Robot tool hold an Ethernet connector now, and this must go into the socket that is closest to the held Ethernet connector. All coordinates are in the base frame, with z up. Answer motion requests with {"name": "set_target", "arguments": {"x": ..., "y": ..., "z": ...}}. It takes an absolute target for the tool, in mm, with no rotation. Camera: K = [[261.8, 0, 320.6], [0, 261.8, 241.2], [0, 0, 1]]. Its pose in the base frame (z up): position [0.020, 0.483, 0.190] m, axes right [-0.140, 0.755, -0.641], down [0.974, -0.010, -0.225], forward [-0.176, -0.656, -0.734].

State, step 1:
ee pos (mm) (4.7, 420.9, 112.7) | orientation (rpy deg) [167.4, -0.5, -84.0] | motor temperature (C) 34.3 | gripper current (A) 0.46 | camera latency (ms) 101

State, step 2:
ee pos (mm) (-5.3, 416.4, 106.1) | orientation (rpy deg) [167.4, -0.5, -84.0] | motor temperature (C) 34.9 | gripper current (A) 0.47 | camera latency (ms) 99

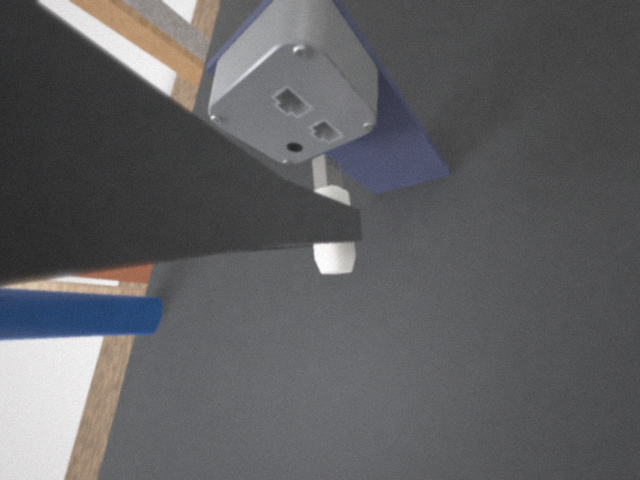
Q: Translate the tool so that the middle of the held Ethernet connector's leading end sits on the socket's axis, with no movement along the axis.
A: {"name": "set_target", "arguments": {"x": -5.3, "y": 416.5, "z": 107.3}}
